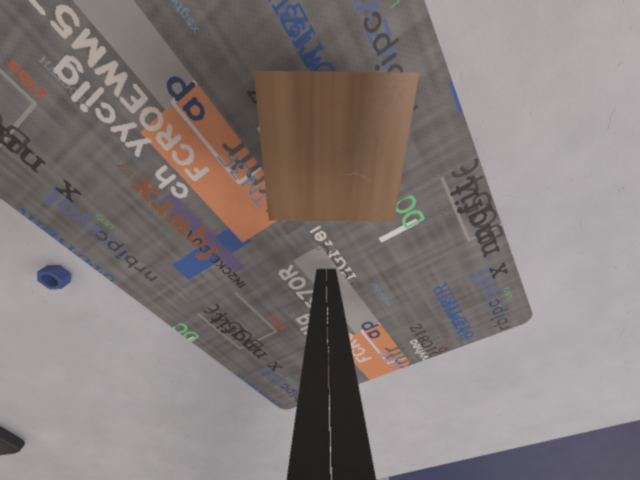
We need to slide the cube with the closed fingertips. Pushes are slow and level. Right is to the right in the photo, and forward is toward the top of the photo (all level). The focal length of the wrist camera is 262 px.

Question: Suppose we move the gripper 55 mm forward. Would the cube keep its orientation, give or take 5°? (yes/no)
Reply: yes
